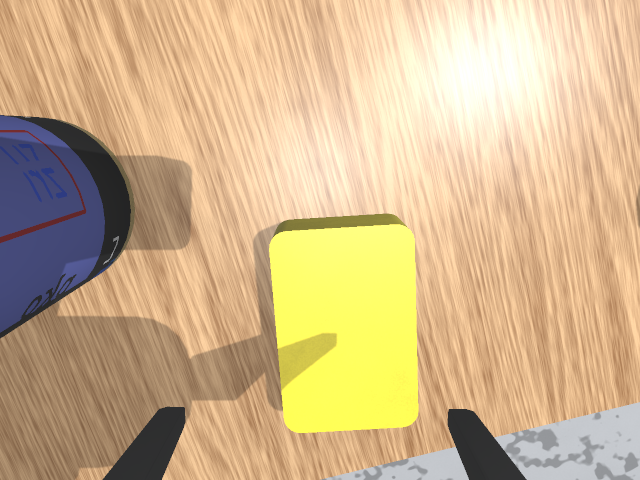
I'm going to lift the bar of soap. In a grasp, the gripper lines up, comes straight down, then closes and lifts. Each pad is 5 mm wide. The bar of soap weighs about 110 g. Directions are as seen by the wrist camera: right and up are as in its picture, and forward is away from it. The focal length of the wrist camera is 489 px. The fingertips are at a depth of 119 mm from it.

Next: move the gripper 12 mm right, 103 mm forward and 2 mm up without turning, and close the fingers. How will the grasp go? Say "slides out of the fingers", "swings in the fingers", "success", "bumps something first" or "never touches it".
success
